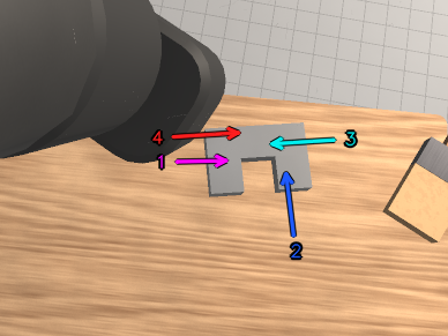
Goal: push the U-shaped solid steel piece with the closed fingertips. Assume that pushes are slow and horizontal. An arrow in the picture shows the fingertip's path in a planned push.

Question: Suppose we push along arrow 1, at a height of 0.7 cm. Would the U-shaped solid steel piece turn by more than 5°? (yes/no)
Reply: no
